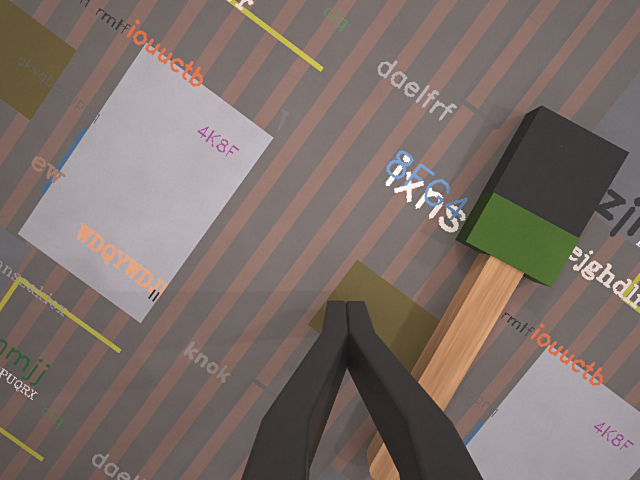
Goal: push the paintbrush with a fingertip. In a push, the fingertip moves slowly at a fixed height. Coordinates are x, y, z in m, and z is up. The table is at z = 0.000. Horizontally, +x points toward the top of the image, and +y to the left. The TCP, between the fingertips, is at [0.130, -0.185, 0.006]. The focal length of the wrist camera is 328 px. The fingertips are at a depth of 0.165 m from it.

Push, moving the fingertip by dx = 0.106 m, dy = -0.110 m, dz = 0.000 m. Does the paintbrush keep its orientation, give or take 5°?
No

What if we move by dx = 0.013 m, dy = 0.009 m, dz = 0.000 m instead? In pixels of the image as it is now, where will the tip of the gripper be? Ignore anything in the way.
[326, 294]

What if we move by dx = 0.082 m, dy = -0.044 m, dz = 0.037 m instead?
[471, 134]
